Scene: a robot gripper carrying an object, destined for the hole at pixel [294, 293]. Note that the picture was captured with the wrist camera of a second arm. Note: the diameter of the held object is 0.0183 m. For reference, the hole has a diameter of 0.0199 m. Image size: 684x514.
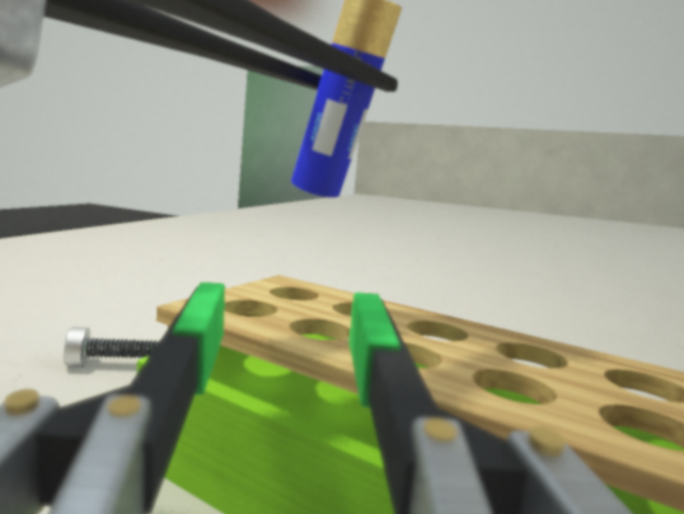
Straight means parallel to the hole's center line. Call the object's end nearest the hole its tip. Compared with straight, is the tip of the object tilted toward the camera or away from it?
The tip is tilted 13° away from the camera.

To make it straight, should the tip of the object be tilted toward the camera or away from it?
The tip should be tilted 13° toward the camera.

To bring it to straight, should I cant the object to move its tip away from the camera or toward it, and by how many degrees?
Tip toward the camera, 13°

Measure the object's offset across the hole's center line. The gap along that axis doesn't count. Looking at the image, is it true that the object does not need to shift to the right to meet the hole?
Yes

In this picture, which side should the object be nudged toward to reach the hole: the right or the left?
It should be nudged toward the left.

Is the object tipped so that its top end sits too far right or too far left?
right

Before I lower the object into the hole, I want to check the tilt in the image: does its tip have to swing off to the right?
Yes

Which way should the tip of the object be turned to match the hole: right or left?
Right

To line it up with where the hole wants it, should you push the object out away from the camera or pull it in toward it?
Push out

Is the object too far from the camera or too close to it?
Too close to the camera, by 15.3 mm.
